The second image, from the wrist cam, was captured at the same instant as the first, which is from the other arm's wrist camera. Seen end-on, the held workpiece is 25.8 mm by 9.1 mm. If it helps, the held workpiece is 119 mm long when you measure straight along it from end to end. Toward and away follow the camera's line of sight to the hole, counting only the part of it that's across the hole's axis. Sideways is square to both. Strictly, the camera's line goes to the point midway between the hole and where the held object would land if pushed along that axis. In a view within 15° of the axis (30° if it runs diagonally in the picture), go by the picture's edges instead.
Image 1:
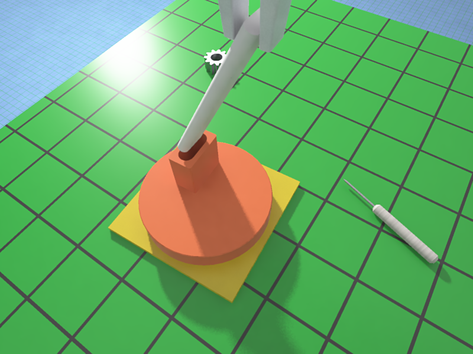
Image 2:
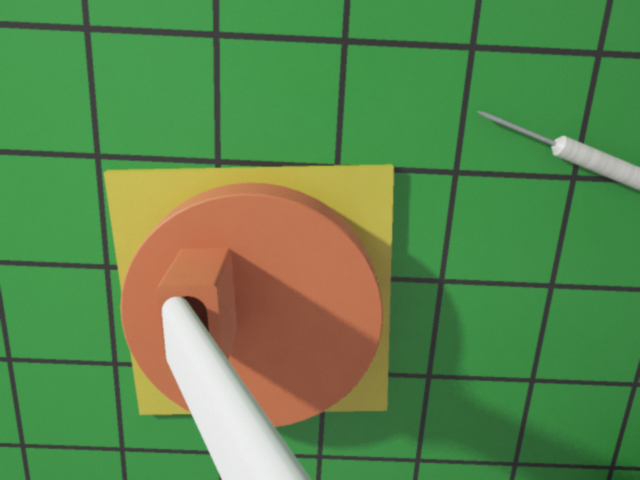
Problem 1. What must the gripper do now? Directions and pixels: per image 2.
Tilt the held workpiece's tail end 19.8° left and 16.3° away from the camera, pivoting on its tip. Move the held workpiece 4.4 mm right. Then push it straight in.
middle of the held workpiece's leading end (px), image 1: (189, 139)
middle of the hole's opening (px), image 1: (192, 146)
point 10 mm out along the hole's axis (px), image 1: (191, 137)
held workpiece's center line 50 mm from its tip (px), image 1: (211, 102)
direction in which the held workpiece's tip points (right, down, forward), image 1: [-0.39, 0.39, 0.83]
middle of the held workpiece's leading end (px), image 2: (177, 332)
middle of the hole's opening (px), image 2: (191, 334)
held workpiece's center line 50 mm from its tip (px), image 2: (216, 400)
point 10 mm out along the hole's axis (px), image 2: (185, 349)
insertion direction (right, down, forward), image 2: [0.00, -0.34, 0.94]
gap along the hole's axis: 2.9 mm
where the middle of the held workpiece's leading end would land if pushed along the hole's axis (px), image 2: (179, 328)
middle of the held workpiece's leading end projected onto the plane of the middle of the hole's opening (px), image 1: (190, 142)

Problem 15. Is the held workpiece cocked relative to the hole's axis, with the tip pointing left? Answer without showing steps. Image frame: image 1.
yes

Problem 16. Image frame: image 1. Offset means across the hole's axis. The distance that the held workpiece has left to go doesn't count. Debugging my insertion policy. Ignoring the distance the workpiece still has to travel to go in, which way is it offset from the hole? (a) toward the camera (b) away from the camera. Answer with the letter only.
b

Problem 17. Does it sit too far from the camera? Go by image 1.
Yes.
